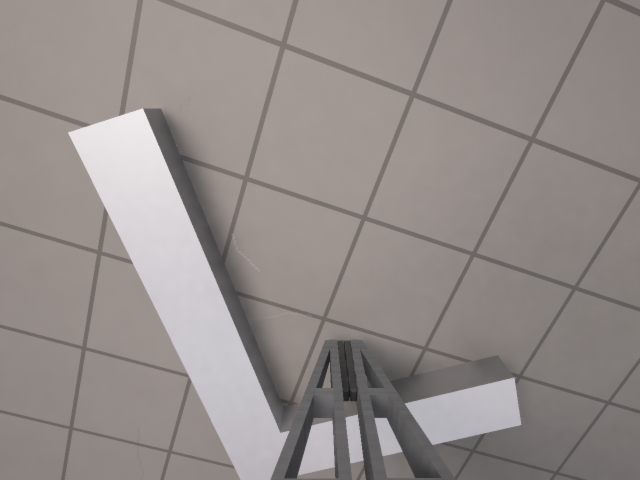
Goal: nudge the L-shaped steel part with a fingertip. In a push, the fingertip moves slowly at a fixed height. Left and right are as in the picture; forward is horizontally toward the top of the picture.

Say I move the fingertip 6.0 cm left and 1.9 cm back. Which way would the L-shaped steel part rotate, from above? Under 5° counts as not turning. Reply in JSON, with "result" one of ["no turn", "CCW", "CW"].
{"result": "no turn"}
